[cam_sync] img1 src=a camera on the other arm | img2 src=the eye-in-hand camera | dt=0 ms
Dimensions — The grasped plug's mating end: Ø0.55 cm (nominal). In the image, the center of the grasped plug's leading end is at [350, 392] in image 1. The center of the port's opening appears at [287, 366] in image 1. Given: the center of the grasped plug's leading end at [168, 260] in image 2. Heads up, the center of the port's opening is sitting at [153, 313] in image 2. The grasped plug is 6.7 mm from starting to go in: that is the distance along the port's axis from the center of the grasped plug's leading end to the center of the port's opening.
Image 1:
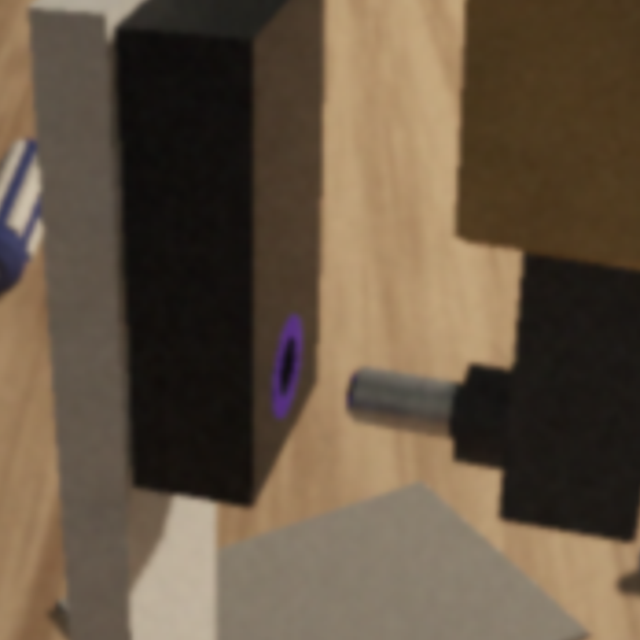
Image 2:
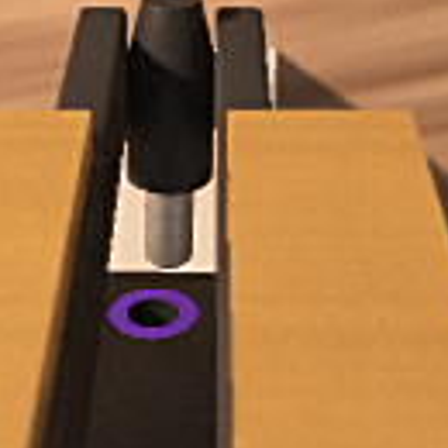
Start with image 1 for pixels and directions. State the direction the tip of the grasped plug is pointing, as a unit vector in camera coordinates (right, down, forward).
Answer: [-0.93, -0.17, 0.32]

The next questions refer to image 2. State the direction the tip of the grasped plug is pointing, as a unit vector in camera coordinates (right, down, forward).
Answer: [-0.02, 0.92, 0.40]

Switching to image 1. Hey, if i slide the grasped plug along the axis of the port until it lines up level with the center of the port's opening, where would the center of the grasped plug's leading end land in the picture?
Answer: [282, 381]

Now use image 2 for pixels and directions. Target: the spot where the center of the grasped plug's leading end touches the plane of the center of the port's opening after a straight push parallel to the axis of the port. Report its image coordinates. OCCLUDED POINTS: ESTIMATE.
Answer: [169, 310]

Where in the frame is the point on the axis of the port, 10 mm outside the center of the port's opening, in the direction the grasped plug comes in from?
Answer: [152, 237]

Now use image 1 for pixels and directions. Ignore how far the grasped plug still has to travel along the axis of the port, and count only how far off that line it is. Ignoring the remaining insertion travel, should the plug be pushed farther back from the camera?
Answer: Yes.

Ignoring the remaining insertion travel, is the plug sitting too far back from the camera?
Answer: No.

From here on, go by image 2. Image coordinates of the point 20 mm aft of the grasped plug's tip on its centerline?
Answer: [170, 99]

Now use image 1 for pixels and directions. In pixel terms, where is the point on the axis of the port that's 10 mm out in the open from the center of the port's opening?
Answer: [388, 382]

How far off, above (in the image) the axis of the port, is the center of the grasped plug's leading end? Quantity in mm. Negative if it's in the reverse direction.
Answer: -1.5

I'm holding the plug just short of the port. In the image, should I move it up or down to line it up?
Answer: up
